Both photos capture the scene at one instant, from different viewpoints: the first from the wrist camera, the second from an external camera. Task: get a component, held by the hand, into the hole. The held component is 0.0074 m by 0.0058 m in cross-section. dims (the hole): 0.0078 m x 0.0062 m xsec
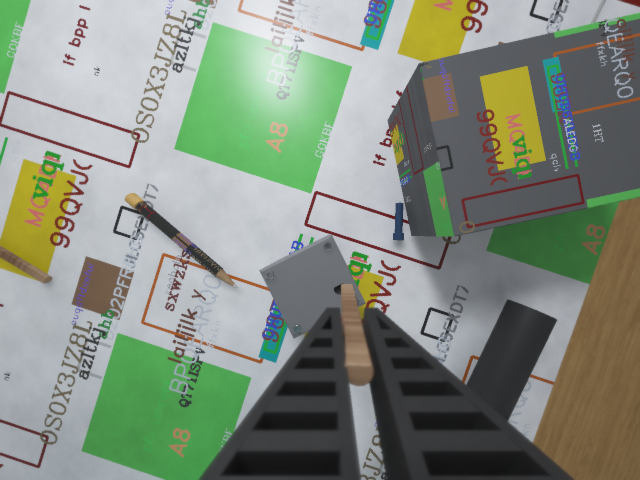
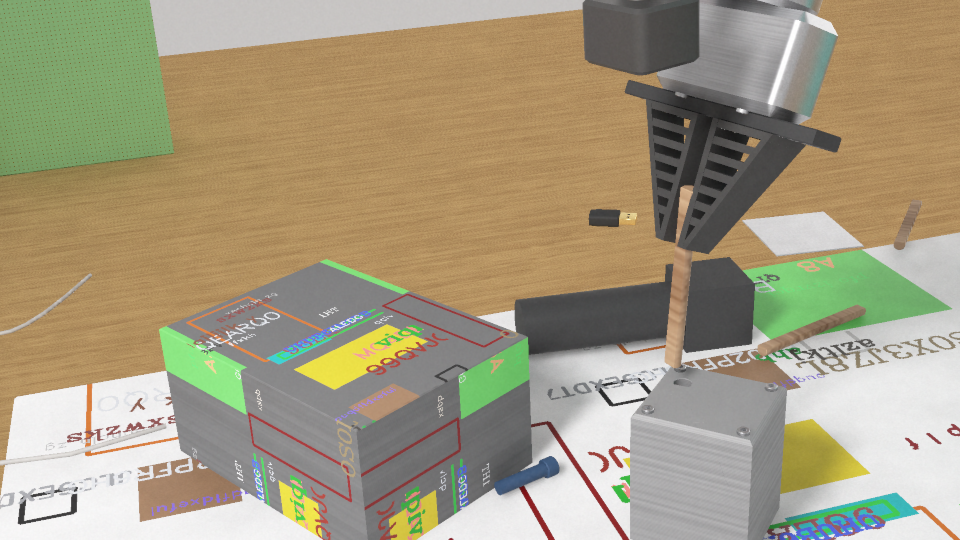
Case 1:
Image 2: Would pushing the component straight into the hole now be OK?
No. Tilt the component's back end 3.7 deg to the left, pivoting on its tip. Turn it 26.6 deg anticlockwise, as seen from its back end. Move the component 5 mm to the right and 1 mm toward the viewer. Then guide it straight in.
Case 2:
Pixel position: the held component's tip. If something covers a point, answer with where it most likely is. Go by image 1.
[346, 287]
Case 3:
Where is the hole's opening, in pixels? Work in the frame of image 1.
[339, 288]
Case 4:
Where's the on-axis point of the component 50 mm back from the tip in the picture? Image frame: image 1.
[351, 320]
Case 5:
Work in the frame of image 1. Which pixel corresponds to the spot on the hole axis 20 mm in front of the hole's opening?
[342, 297]
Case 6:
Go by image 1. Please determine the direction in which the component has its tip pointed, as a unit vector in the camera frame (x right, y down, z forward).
[0.08, -0.05, 1.00]
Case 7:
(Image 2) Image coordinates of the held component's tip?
[672, 364]
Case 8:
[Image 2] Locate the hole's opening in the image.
[682, 383]
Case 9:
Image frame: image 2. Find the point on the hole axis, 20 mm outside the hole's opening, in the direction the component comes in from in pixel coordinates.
[683, 342]
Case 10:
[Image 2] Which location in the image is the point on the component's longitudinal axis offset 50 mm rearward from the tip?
[682, 259]
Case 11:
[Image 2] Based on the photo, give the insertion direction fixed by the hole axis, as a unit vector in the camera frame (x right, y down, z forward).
[0.05, 0.91, 0.40]
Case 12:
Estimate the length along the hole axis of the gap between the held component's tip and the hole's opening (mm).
9 mm
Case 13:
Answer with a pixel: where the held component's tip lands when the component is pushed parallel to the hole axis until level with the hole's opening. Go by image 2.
[672, 381]
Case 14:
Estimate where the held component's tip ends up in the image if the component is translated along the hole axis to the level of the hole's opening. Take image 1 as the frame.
[345, 284]
